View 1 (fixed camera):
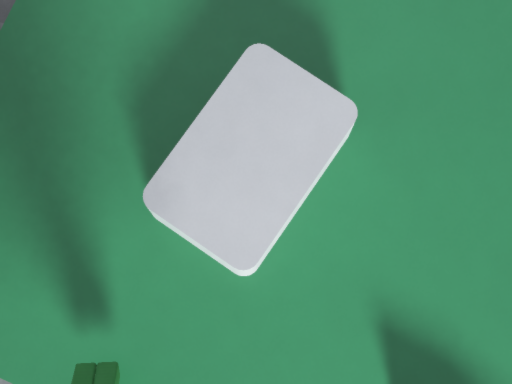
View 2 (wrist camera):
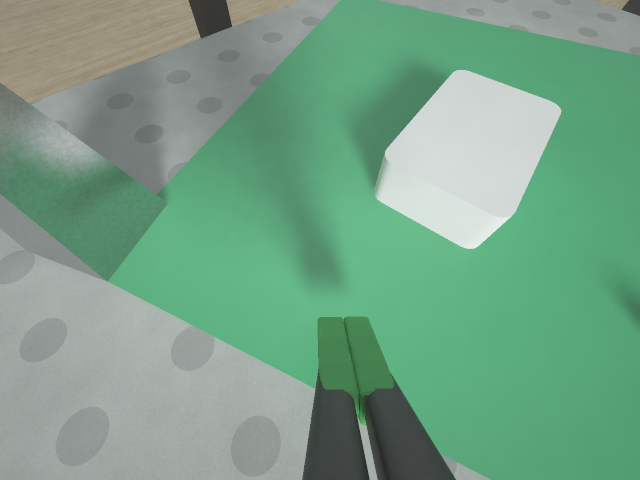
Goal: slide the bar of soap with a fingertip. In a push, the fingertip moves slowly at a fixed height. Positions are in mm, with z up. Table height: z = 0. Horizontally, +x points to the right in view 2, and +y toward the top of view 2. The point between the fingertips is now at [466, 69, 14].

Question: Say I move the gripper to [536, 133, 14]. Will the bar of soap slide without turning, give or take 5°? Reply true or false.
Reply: false

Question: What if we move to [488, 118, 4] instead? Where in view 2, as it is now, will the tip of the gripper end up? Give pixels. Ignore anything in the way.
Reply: [382, 226]

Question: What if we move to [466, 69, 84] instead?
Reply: [388, 221]
